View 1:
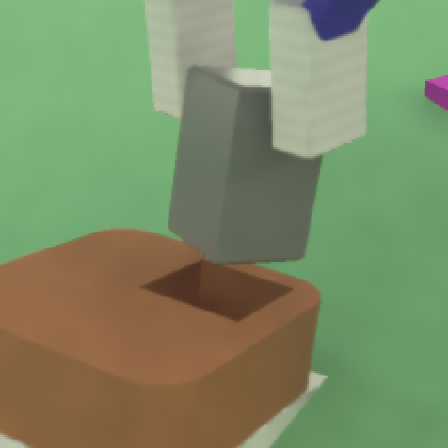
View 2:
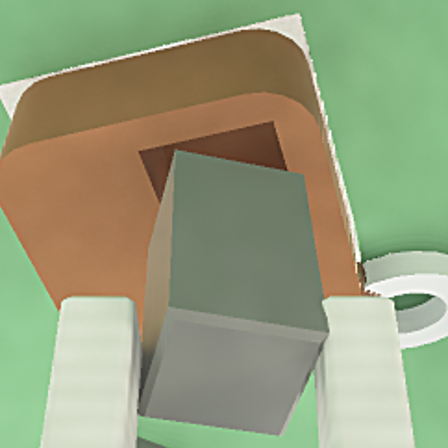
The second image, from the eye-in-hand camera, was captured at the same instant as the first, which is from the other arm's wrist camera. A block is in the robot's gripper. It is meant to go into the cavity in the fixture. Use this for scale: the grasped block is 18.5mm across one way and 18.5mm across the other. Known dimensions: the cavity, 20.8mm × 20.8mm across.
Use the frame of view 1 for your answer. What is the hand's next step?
Twist the block 29° counterclockwise, as seen from its tail end. Shift the block 1.9 mm left and 1.9 mm toward the camera. Then slide it straight in.
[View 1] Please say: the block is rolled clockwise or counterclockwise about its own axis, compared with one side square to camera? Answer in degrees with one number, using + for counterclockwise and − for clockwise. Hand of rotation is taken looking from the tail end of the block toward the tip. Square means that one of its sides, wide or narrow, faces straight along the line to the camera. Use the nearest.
32
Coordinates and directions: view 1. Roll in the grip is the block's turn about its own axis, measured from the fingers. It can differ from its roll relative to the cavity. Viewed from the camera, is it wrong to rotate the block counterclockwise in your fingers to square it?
No
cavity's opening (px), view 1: (218, 288)
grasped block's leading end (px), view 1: (234, 246)
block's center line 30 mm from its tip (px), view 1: (258, 82)
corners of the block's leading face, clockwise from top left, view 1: (172, 232), (250, 229), (297, 260), (215, 265)
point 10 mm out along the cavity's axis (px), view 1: (224, 236)
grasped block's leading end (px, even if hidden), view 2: (223, 208)
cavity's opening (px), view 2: (223, 188)
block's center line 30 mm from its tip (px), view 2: (229, 374)
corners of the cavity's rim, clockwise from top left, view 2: (137, 151), (273, 120), (303, 223), (178, 249)
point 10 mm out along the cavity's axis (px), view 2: (223, 233)
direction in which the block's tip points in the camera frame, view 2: [-0.03, -0.54, 0.84]
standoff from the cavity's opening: 7.7 mm
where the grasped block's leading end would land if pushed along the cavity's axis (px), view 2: (223, 174)
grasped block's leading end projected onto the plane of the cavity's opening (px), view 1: (229, 285)
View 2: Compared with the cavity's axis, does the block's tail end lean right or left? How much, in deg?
right, 1°
